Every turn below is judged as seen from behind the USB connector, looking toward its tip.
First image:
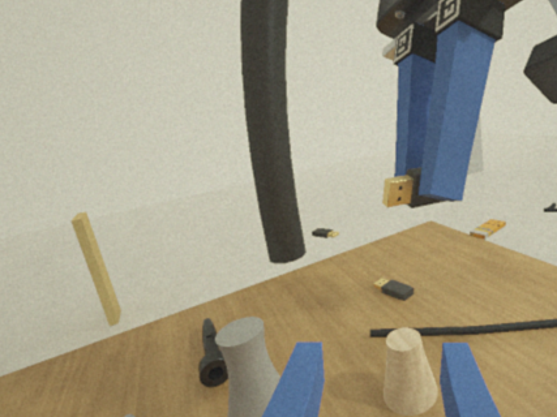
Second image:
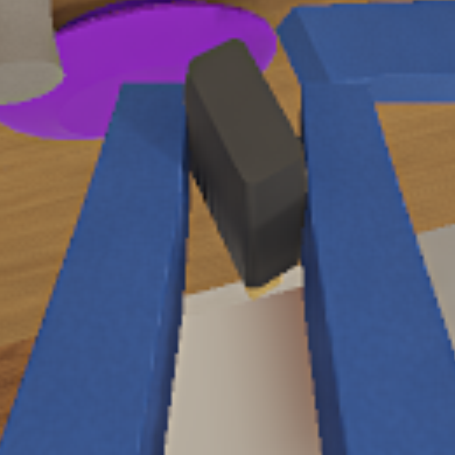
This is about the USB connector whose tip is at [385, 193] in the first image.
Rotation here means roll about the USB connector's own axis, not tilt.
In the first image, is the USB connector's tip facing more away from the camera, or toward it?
Toward

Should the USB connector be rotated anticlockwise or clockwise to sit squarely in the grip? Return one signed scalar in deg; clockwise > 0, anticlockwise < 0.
28

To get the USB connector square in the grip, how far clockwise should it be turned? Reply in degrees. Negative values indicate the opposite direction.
28
